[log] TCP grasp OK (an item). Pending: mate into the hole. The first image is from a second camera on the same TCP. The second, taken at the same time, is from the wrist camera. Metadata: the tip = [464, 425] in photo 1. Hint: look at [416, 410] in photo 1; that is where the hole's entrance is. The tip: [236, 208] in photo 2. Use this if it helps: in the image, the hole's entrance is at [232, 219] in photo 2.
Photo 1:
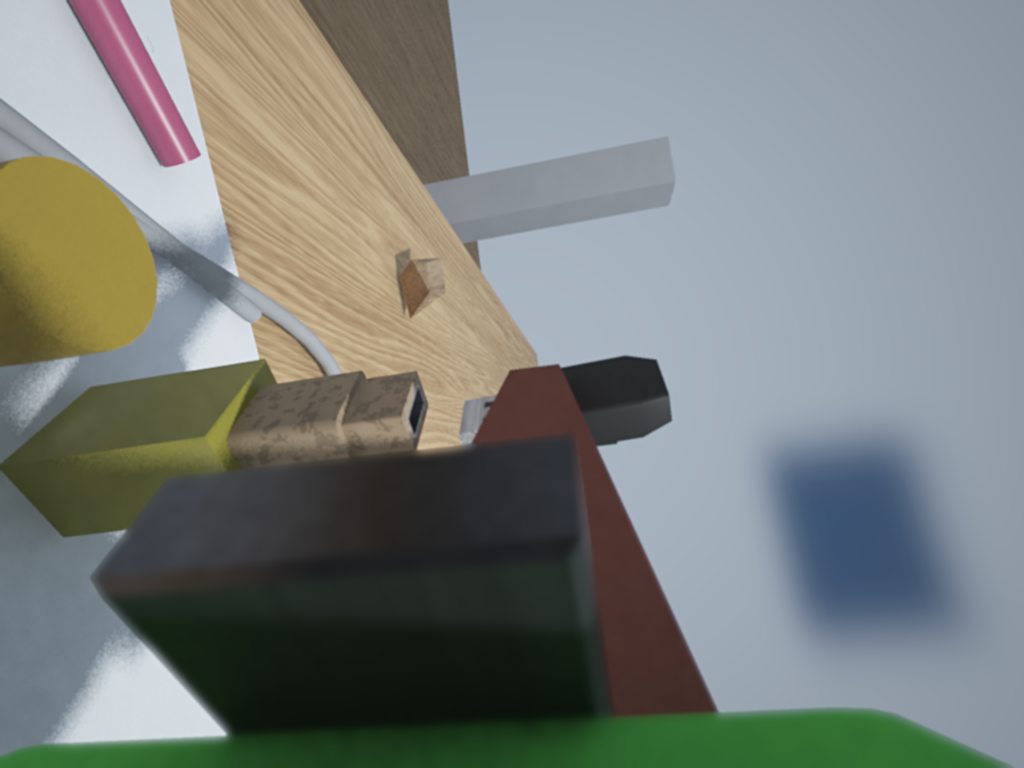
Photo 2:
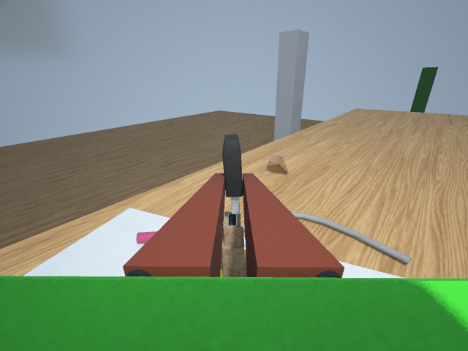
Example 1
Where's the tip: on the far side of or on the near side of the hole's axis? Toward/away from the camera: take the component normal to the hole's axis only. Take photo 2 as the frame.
near side

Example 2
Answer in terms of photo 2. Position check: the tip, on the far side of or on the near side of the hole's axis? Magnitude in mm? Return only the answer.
near side, 4.5 mm

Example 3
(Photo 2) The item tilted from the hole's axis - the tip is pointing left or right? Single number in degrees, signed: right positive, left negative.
2

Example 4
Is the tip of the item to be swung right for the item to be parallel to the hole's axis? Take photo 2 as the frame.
no

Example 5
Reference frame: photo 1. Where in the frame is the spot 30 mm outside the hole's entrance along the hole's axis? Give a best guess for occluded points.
[552, 390]

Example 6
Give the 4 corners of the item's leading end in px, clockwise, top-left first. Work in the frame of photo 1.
[464, 400], [469, 416], [464, 451], [458, 434]

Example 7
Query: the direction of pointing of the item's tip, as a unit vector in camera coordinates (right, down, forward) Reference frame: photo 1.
[-0.97, 0.18, 0.15]

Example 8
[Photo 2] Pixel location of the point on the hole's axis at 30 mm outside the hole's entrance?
[231, 174]

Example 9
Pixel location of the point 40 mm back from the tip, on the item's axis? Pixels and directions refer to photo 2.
[231, 140]

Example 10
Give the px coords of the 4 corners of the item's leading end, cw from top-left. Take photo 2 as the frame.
[232, 203], [239, 202], [240, 213], [232, 214]

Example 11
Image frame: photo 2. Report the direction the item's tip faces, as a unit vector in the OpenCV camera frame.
[0.06, 0.92, 0.39]

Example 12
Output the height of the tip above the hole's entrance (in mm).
10.7 mm

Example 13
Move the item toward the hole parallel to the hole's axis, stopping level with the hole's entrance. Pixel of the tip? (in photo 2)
[236, 223]

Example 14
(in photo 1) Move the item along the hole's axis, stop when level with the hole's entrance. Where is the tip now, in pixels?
[415, 431]

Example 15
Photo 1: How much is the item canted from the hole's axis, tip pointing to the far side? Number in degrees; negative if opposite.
1

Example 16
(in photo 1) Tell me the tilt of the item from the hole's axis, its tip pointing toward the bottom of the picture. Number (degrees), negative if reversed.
2
